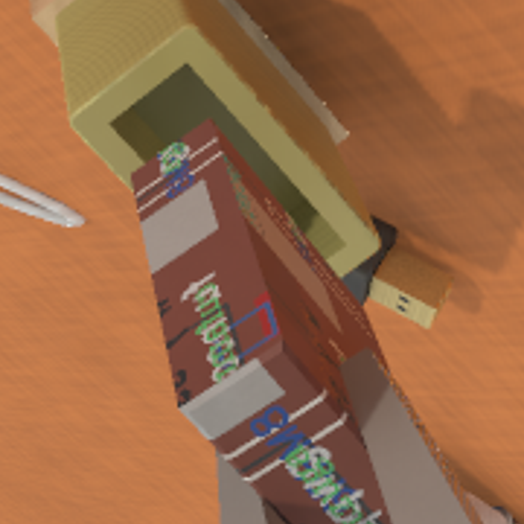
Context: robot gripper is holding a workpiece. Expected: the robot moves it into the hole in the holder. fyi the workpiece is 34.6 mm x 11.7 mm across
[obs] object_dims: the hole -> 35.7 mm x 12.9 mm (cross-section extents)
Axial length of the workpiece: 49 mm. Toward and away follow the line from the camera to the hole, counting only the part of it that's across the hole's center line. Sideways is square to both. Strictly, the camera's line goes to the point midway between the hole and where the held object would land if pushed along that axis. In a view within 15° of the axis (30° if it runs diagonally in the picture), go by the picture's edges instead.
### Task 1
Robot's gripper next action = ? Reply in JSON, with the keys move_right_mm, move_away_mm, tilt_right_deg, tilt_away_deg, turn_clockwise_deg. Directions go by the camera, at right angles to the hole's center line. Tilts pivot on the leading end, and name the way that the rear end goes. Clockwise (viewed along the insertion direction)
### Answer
{"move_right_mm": -0.1, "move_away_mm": 0.4, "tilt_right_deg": 0, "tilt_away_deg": 0, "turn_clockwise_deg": -2}

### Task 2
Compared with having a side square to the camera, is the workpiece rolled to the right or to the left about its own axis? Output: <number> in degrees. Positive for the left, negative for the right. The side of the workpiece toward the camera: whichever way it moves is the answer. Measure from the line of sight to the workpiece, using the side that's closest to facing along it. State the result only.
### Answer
19

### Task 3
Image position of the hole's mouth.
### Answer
(231, 186)

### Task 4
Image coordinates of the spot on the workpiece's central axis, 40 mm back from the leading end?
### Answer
(313, 435)

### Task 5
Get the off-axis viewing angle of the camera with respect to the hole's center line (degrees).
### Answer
29 degrees

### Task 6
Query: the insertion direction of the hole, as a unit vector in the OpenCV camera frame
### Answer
[-0.02, -0.42, 0.91]

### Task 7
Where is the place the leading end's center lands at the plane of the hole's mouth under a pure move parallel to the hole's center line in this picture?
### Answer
(231, 183)
